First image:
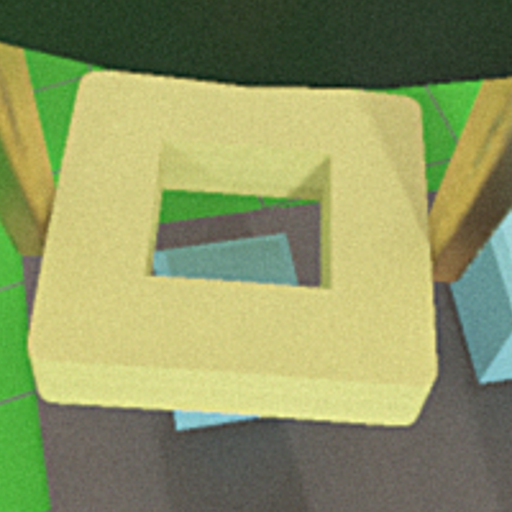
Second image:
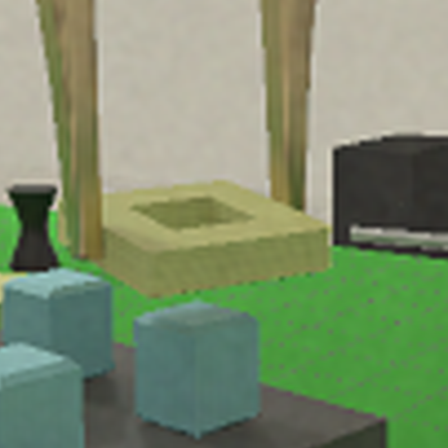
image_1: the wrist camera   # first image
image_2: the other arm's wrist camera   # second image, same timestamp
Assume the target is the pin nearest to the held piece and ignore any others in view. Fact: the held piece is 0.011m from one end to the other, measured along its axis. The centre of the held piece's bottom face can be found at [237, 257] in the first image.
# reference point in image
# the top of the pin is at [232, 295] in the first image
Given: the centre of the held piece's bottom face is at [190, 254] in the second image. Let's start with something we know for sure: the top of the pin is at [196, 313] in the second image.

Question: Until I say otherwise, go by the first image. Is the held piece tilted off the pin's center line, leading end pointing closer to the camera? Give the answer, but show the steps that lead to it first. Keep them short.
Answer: Leading end at [237, 257]
10 mm back along its center line: [242, 215]
If it were straight, that would be at [240, 221]
The difference has a component of 6.3 px farther from the camera
At about 6.02 px/mm, that's 6.3 / 6.02 = 1.0 mm
Its tail end leans asin(1.0 / 10) = 6° that way, so its leading end points closer to the camera
Answer: yes
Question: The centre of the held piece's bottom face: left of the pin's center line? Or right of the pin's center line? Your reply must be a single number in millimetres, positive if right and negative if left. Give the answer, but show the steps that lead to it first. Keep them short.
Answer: Leading end at [237, 257], pin at [232, 295]
Gap along the axis ≈ 15.2 mm
Pushed straight on, it lands at [233, 305]
Its miss has a component of 2.3 px right
Scale that way ≈ 6.21 px/mm
Offset = 2.3 / 6.21 = 0.4 mm
Answer: 0.4
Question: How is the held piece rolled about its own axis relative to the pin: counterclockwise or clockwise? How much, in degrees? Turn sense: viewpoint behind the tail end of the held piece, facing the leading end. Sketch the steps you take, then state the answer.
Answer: Across its leading end, its midline runs from [61, 246] to [412, 272]
Matched to the pin, that would run from [60, 280] to [405, 240]
So it's rolled about 14° clockwise
Answer: 14° clockwise
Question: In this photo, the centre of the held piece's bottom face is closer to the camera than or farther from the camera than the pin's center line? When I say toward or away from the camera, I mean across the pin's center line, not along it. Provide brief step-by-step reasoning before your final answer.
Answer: The first image: leading end at [237, 257], pin at [232, 295]
The second image: leading end at [190, 254], pin at [196, 313]
Let g be the gap along the axis, d the offset away from the first image's camera, and s the offset to the right in the first image
s ≈ 0.4 mm
In the first image it looks 5.6 mm out along the axis: 0.47 g + 0.88 d = 5.6
In the second image it looks 15.1 mm out along the axis: 0.97 g - 0.22 d - 0.12 s = 15.1
Solving: g = 15.2 mm, d = -1.8 mm
Answer: closer
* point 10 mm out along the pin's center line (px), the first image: [234, 264]
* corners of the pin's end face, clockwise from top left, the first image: [166, 254], [277, 238], [300, 338], [184, 355]
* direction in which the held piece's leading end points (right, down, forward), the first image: [-0.12, 0.39, 0.91]
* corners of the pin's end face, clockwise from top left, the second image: [144, 313], [197, 300], [247, 312], [194, 326]
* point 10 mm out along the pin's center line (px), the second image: [195, 275]
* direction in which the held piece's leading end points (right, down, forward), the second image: [-0.03, 0.96, 0.27]
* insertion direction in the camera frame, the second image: [0.01, 0.98, 0.18]
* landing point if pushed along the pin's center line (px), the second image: [191, 311]
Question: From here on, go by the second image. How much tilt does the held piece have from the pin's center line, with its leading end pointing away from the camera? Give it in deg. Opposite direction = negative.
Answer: 6
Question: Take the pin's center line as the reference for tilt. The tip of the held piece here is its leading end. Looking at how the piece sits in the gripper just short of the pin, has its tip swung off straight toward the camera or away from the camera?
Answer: Its tip has swung 6° away from the camera.
